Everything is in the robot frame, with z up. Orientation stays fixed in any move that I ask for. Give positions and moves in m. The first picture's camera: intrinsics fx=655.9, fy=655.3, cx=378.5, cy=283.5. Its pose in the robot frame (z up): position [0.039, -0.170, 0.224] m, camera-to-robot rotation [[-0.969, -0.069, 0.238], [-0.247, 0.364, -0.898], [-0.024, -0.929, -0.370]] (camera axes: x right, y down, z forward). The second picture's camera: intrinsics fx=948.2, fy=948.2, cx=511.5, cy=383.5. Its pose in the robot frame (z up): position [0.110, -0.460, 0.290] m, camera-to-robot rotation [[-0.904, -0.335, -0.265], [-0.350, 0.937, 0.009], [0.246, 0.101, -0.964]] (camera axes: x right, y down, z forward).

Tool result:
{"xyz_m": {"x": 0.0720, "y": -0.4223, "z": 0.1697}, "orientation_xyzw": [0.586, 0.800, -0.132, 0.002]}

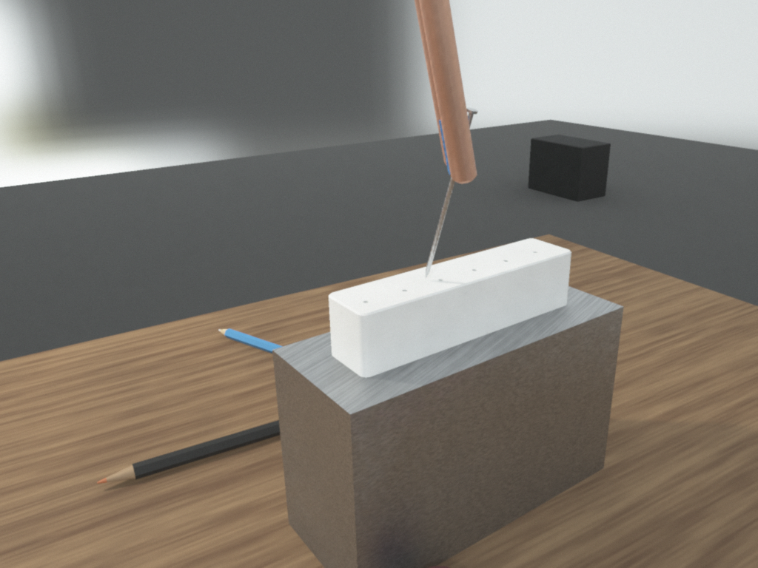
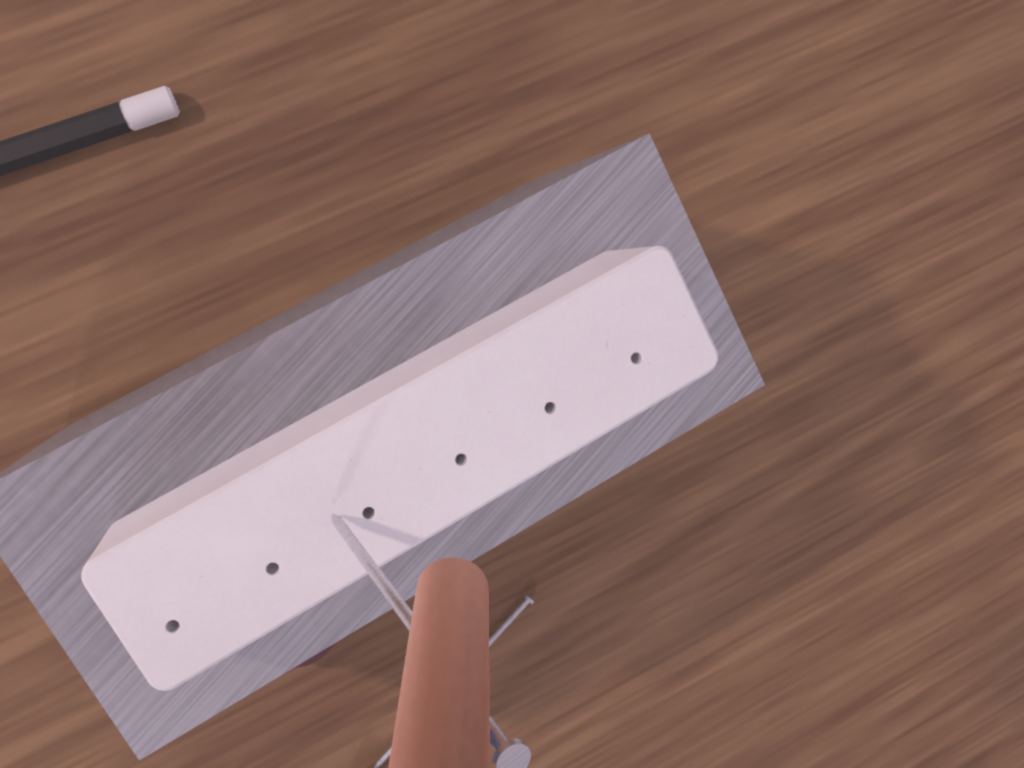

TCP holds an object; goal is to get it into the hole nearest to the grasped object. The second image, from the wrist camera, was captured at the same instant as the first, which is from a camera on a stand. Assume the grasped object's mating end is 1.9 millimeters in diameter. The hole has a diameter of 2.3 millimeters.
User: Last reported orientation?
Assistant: [0.586, 0.800, -0.132, 0.002]

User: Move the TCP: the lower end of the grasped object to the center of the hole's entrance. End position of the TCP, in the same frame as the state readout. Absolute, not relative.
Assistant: {"x": 0.0657, "y": -0.4242, "z": 0.1685}

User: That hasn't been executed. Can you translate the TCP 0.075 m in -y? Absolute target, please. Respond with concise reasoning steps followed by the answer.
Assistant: Now at {"x": 0.0720, "y": -0.4223, "z": 0.1697}
Move by {"x": 0.0000, "y": -0.0750, "z": 0.0000}
x: 0.0720 + 0.0000 = 0.0720
y: -0.4223 - 0.0750 = -0.4973
z: 0.1697 + 0.0000 = 0.1697
So: {"x": 0.0720, "y": -0.4973, "z": 0.1697}
